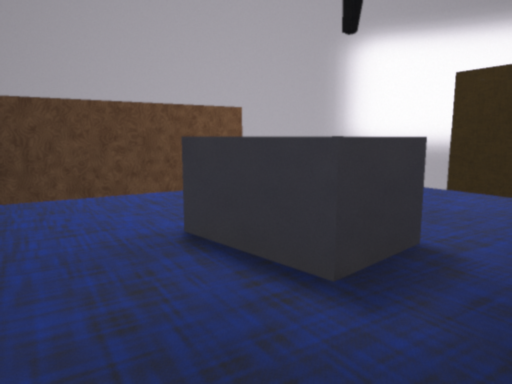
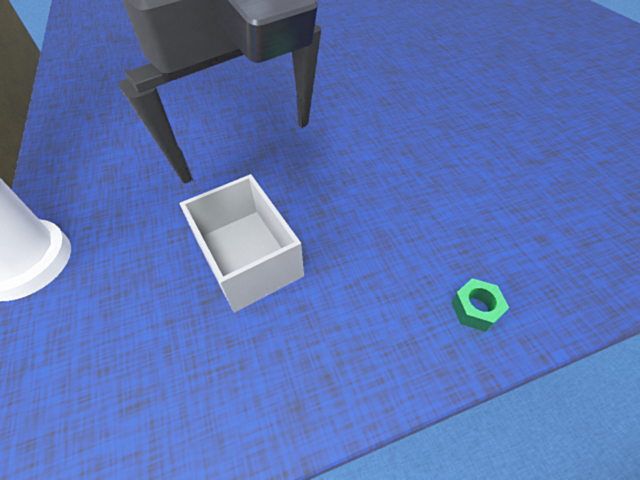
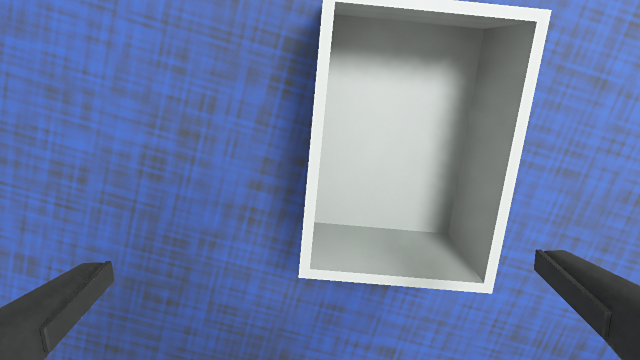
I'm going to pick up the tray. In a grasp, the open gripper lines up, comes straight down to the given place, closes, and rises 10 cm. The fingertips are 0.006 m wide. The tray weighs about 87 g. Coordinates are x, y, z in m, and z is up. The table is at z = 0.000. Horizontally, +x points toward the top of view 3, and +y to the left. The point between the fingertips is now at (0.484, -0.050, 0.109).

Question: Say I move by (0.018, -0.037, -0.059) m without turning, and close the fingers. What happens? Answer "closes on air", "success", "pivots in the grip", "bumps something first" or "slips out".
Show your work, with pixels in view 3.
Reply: Open fingertips: (275, 153) and (569, 145)
Their height above the table: 0.050 m
Way in: clear.
The fingers overlap it by 0.005 m from their tips.
Width at the pads: 0.077 m
Once gripped, the pads press on it about 5° from head-on.
Weight: about 87 g
Center of mass: (400, 137), 0.010 m horizontally from the middle of where it's gripped
The pads can hold that.
Answer: success
